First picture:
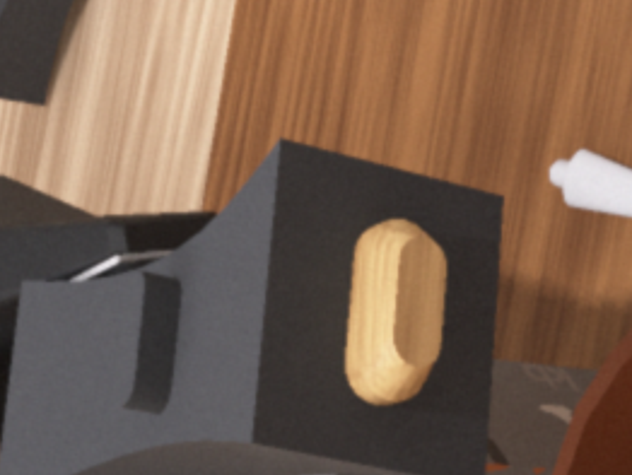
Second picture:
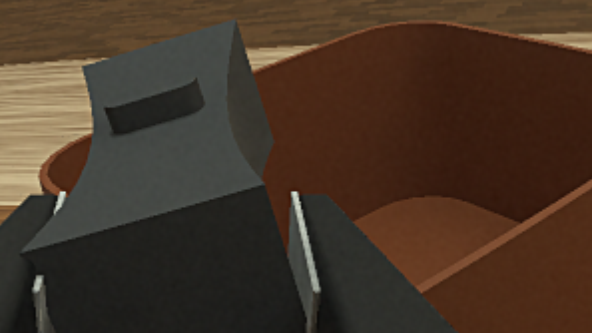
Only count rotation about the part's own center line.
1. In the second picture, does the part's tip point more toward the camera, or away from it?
Away

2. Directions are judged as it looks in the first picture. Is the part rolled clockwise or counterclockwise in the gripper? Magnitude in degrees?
Clockwise, 18°

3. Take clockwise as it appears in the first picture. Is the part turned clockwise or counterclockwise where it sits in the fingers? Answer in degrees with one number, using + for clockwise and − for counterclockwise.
18
